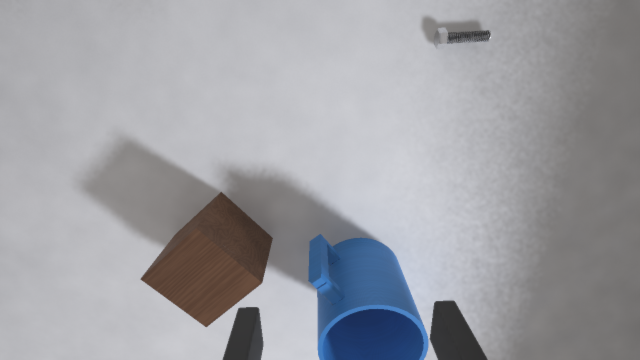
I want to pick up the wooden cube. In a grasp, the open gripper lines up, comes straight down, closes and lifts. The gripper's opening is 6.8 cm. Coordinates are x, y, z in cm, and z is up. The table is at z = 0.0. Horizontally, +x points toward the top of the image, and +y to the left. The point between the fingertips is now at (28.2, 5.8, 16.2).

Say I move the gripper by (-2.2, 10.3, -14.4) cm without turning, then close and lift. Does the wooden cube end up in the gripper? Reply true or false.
false

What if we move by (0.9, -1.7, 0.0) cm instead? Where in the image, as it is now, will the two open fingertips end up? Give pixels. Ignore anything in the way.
(304, 308) and (477, 302)

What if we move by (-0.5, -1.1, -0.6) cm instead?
(290, 323) and (450, 318)

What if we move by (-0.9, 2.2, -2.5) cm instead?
(224, 299) and (365, 294)

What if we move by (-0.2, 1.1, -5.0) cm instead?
(256, 257) and (380, 253)

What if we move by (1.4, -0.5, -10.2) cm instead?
(291, 192) and (391, 189)

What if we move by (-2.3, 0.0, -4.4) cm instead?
(276, 295) and (399, 291)
